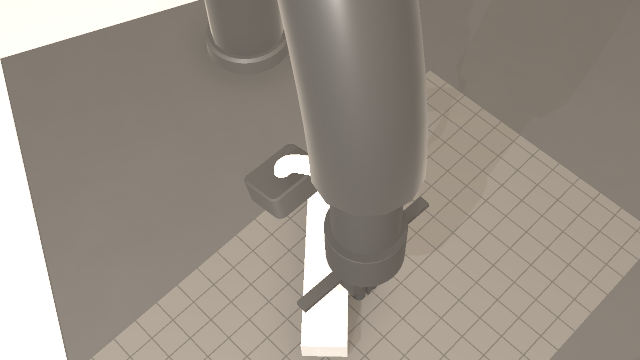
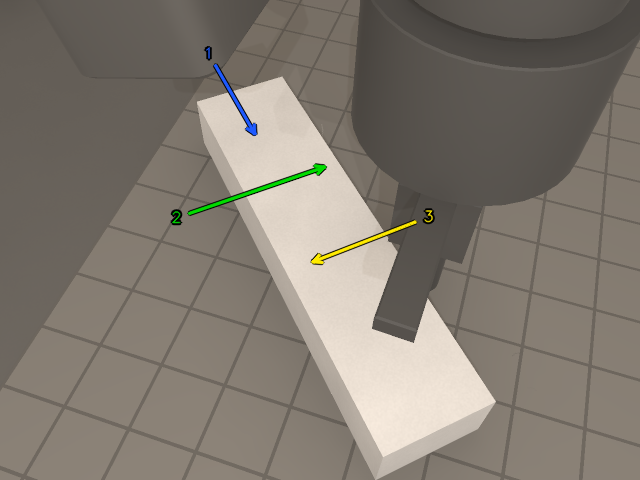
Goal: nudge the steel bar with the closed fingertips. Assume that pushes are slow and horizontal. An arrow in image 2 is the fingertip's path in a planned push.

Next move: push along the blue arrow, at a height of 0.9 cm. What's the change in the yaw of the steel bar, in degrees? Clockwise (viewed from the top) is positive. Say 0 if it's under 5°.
0
